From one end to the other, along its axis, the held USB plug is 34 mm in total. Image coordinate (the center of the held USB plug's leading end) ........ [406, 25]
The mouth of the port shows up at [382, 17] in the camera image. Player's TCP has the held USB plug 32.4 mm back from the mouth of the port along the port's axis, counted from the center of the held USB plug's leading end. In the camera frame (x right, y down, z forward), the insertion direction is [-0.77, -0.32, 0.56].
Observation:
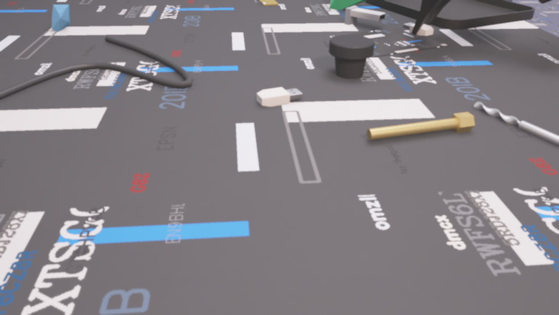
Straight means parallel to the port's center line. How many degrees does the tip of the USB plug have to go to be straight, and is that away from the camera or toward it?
17.5°, toward the camera
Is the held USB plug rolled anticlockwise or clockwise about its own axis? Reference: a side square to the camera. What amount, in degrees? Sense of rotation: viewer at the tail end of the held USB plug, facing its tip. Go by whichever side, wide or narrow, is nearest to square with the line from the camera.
Unclear from this view: probably between 13.0° clockwise and 30.0° anticlockwise. A closer look or another angle would help.
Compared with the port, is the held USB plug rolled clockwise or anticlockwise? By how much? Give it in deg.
Hard to tell from this view: somewhere between 14.0° clockwise and 29.0° anticlockwise. A closer look or another angle would help.
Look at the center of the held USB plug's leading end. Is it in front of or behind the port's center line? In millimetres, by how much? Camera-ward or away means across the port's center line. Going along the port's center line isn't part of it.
Hard to tell from this view: probably between 7.0 mm in front and 4.0 mm behind. I'd look again from closer, or from another side.
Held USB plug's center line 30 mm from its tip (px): [426, 31]
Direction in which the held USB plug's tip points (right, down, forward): [-0.53, -0.42, 0.74]
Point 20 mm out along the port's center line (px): [397, 19]
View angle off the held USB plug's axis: 48.1°
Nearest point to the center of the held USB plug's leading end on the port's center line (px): [407, 21]
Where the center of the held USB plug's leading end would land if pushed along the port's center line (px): [382, 20]
